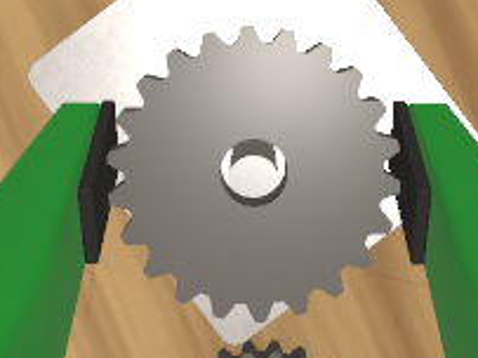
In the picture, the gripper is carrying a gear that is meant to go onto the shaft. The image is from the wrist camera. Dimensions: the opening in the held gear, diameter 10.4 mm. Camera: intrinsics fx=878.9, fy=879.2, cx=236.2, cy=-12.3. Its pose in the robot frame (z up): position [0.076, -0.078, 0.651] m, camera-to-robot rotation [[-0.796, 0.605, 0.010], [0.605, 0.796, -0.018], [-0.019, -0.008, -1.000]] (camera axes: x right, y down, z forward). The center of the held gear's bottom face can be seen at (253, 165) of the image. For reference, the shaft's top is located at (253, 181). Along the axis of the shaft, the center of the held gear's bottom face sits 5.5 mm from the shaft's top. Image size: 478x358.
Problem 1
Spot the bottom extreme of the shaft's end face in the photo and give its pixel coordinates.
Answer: (253, 206)
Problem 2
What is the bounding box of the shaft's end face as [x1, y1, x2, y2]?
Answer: [228, 155, 279, 206]
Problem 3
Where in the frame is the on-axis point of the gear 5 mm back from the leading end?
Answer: (253, 170)
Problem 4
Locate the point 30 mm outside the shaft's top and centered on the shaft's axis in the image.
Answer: (253, 228)
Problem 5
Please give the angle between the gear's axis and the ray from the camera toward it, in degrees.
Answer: 9.3
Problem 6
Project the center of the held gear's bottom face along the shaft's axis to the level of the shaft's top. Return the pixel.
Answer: (253, 158)
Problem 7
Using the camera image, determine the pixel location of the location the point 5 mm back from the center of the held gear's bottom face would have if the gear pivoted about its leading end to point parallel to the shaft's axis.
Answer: (253, 171)
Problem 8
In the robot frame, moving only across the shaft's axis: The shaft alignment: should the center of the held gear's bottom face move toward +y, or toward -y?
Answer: +y
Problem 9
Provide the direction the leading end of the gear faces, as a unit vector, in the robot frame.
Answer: [0.03, 0.01, -1.00]
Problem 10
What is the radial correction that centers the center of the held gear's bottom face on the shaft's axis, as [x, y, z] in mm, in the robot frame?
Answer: [2.2, 3.0, 0.0]
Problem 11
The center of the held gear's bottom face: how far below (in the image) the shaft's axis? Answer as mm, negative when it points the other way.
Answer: -3.7
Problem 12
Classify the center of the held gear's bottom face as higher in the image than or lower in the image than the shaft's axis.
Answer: Higher
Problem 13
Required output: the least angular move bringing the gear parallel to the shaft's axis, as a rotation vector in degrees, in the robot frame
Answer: [-1, 2, 0]
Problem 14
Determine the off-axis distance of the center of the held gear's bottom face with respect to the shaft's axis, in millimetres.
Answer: 3.7
